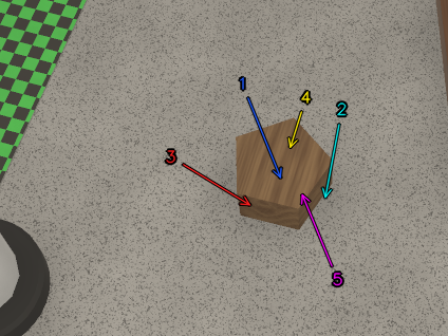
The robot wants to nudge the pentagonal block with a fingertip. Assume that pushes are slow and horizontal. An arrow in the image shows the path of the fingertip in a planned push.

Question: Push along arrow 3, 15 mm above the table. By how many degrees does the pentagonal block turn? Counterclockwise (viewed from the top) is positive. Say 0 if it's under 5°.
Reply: 32
